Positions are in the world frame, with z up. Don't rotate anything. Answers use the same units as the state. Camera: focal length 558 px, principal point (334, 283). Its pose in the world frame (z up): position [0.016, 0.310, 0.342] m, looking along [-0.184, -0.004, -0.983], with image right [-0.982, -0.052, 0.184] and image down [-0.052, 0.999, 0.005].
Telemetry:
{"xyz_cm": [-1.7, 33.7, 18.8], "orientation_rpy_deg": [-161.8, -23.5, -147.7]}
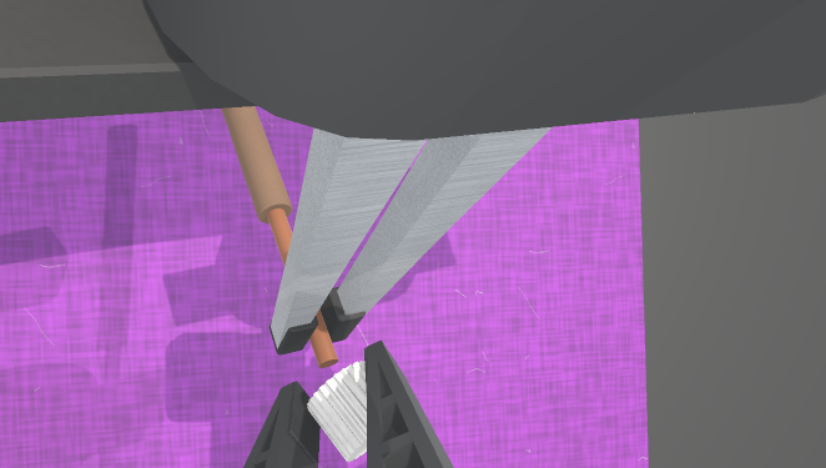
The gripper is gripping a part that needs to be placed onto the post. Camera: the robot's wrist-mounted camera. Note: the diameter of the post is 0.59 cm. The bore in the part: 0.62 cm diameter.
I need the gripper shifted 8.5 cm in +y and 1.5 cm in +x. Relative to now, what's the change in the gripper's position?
[1.5, 8.5, 0.0]
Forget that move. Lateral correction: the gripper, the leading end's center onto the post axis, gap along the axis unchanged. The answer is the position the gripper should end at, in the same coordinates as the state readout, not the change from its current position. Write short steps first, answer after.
Now at [-1.7, 33.7, 18.8]
Move by [0.0, -0.1, 0.2]
x: -1.7 + 0.0 = -1.7
y: 33.7 - 0.1 = 33.6
z: 18.8 + 0.2 = 19.0
=> [-1.7, 33.6, 19.0]
